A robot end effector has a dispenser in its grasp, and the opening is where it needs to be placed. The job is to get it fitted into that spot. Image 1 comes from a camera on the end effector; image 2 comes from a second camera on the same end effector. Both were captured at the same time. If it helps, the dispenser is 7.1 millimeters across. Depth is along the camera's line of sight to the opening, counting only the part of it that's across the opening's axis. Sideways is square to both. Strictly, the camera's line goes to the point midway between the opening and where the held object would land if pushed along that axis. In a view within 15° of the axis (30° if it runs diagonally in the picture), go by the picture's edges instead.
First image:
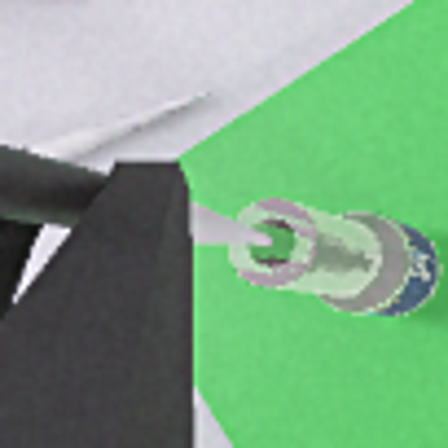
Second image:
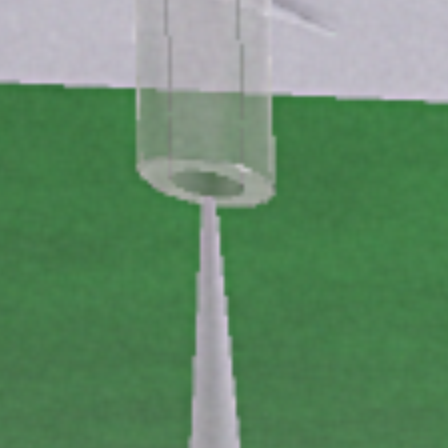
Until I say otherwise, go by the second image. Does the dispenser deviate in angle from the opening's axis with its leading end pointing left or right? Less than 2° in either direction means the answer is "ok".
ok
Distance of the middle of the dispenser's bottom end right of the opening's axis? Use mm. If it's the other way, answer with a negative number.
0.1
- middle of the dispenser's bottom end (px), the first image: (268, 240)
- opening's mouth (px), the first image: (271, 242)
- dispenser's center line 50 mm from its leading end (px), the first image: (132, 210)
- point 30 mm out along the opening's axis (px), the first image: (201, 226)
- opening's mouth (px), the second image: (208, 184)
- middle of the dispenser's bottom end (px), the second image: (209, 198)
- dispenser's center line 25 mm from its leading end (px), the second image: (214, 401)
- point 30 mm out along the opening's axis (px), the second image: (214, 428)
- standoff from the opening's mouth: 1.6 mm
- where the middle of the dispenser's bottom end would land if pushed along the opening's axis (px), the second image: (208, 184)
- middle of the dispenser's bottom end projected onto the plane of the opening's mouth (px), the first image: (271, 241)
